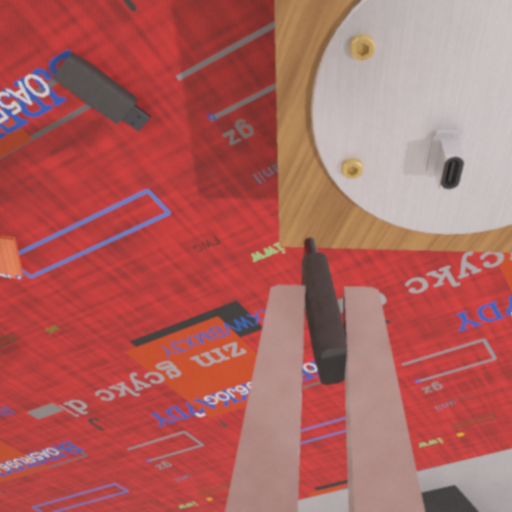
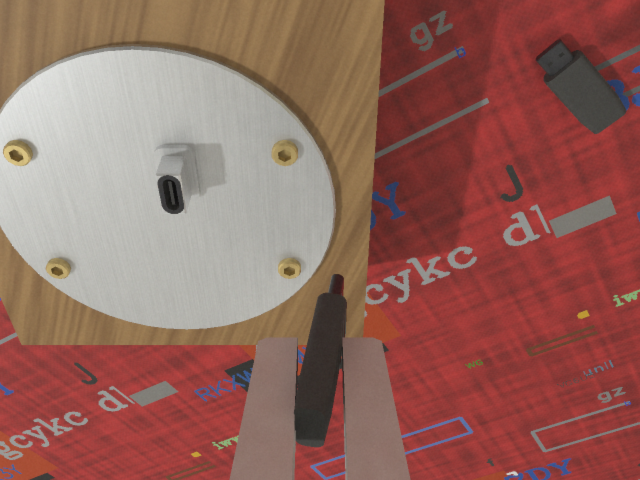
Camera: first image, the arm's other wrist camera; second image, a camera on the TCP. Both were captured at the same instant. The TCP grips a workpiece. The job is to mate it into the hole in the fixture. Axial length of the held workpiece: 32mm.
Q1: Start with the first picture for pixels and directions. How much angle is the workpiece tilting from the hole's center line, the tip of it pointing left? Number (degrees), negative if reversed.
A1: 10
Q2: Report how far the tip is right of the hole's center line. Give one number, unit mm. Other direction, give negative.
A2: -37.6
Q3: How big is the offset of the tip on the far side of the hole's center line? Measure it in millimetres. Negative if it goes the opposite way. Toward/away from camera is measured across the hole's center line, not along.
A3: -8.1
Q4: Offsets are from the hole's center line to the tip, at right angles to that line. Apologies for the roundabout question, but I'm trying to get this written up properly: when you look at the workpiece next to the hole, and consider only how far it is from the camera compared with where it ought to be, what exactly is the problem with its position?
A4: It's too close to the camera
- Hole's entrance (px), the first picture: [452, 173]
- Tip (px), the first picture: [308, 250]
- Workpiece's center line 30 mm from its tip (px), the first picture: [332, 359]
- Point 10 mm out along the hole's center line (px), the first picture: [459, 196]
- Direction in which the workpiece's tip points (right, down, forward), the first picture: [-0.16, -0.60, 0.78]
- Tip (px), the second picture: [337, 288]
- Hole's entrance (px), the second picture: [171, 195]
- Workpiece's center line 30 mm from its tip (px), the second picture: [311, 419]
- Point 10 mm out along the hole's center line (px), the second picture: [162, 220]
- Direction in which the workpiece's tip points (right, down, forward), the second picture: [0.16, -0.65, 0.74]
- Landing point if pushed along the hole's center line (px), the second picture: [334, 195]
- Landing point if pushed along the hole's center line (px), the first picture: [311, 168]
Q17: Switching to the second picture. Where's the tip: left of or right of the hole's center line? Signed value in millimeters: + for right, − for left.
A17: 37.9
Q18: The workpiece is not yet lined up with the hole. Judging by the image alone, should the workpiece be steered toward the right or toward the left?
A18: Toward the left
